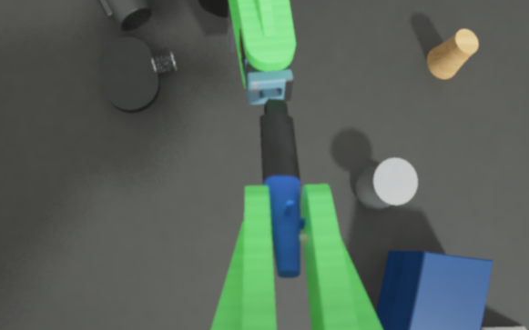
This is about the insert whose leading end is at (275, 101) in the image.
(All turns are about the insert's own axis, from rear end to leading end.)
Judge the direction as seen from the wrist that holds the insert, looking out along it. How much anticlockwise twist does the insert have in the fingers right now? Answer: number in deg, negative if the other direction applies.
-6.0
